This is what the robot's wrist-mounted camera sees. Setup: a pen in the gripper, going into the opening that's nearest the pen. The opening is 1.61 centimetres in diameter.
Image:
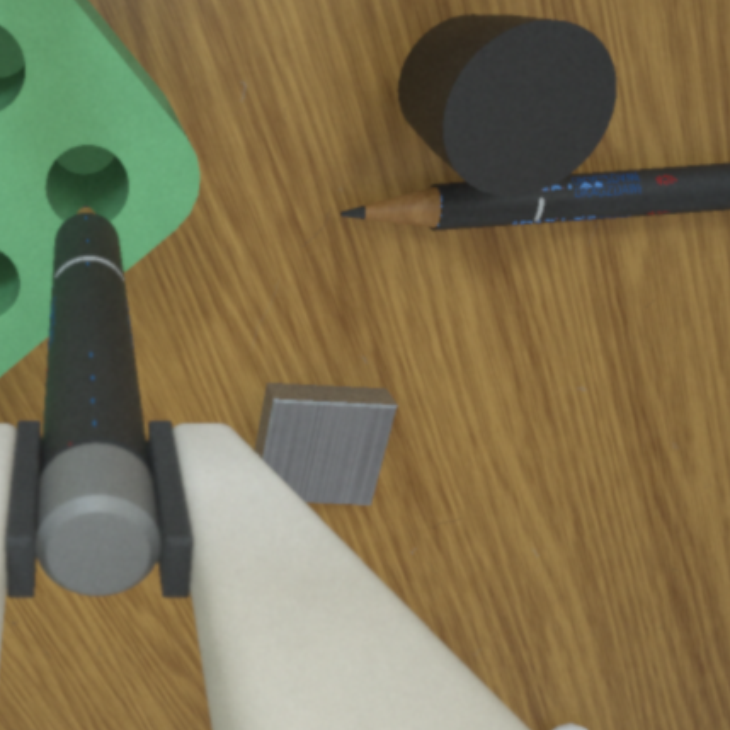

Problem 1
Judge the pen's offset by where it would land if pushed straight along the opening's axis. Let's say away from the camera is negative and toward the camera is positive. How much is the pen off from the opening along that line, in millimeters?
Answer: -2 mm
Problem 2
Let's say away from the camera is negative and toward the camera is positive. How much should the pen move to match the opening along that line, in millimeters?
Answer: +2 mm
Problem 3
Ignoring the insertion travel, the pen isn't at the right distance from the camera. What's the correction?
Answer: Bring it closer to the camera.
